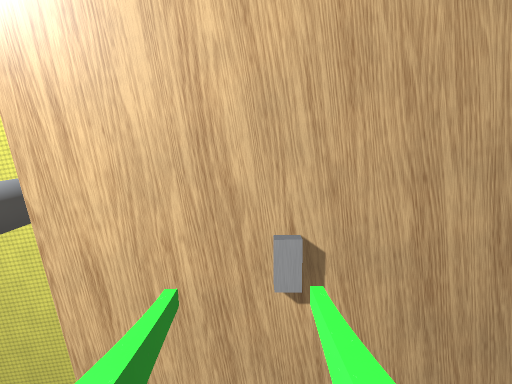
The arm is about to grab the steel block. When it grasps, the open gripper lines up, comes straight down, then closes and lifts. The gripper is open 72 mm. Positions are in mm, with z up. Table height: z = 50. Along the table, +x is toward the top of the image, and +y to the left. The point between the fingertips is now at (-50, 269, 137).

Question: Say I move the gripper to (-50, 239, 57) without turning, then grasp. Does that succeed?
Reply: Yes
